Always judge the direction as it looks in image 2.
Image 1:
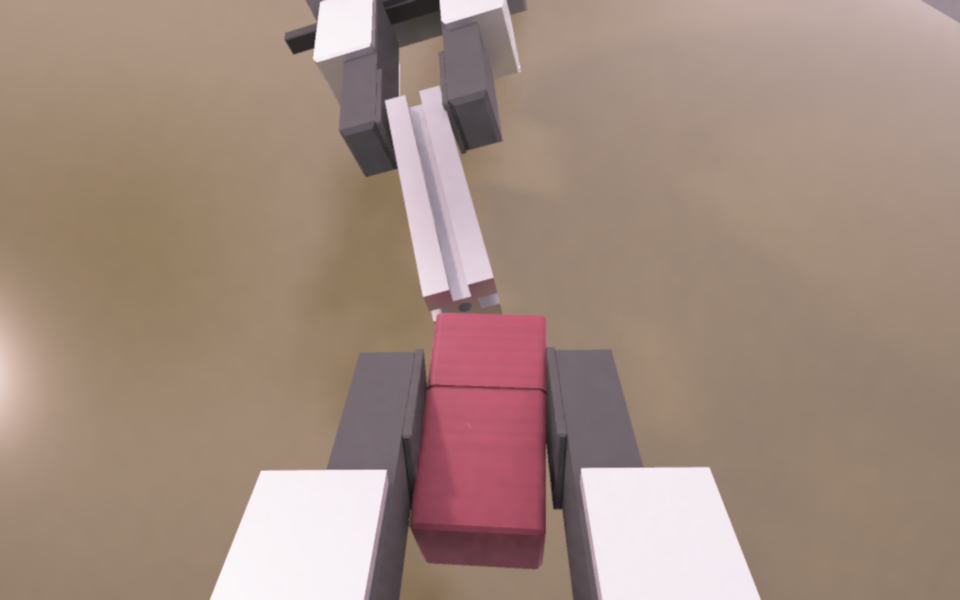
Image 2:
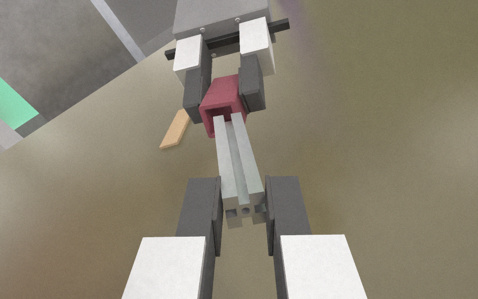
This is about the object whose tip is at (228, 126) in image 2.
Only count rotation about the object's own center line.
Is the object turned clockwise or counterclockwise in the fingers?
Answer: counterclockwise
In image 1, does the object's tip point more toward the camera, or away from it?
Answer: toward
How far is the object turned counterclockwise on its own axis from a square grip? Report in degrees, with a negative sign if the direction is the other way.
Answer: 6
